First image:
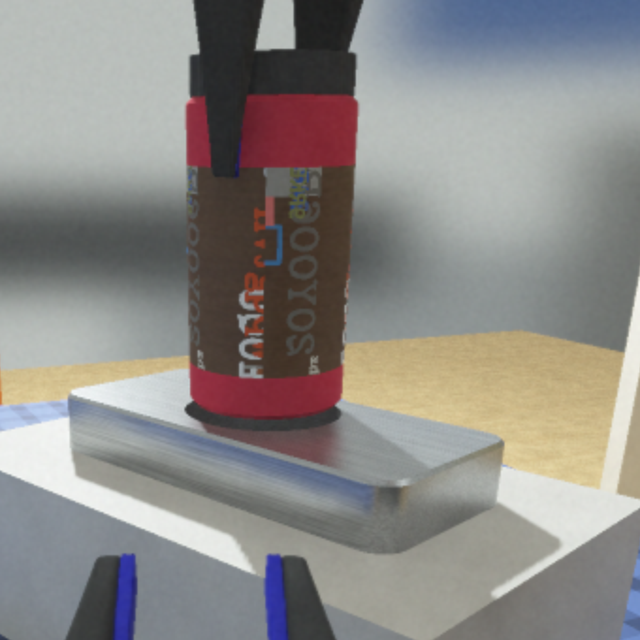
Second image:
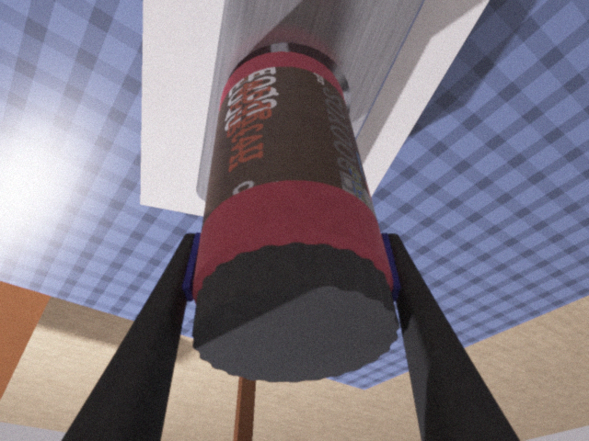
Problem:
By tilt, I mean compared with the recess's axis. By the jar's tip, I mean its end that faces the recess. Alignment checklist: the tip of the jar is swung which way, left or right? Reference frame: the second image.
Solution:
left

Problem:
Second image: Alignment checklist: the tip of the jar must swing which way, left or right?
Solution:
right

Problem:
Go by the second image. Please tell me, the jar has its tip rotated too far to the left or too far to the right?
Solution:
Too far to the left.

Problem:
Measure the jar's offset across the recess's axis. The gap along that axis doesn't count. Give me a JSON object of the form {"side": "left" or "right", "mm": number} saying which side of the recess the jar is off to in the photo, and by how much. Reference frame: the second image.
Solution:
{"side": "left", "mm": 2.2}

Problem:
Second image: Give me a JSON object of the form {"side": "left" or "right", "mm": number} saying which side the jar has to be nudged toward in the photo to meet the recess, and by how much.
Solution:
{"side": "right", "mm": 2.2}
